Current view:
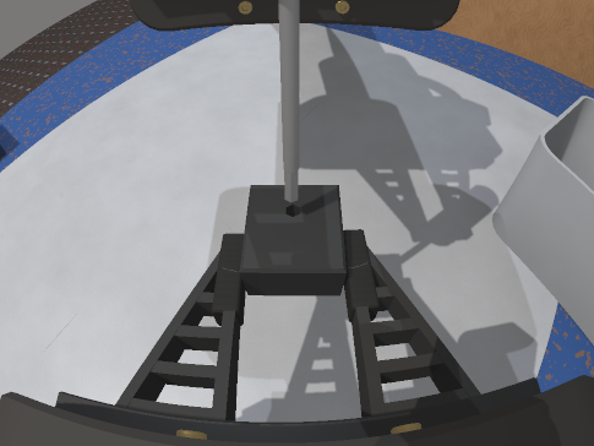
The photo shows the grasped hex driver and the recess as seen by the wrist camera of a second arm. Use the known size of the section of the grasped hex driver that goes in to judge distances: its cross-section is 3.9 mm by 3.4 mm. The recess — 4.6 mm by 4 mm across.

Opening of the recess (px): (292, 210)
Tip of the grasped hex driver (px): (291, 198)
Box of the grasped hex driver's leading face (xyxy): [285, 193, 298, 202]
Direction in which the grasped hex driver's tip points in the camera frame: [0.02, 0.75, 0.67]
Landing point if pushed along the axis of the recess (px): (292, 214)
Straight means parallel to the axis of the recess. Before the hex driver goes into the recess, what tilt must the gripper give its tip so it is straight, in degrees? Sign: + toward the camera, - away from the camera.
-8°
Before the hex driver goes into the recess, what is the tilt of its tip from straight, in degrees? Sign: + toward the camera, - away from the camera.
+8°
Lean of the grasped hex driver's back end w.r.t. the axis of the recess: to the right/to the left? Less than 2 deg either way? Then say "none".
none
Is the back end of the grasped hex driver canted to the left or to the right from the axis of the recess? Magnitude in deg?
1 deg right
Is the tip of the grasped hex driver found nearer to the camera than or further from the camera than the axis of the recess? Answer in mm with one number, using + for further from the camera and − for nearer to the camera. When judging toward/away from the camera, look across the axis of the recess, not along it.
-1.2
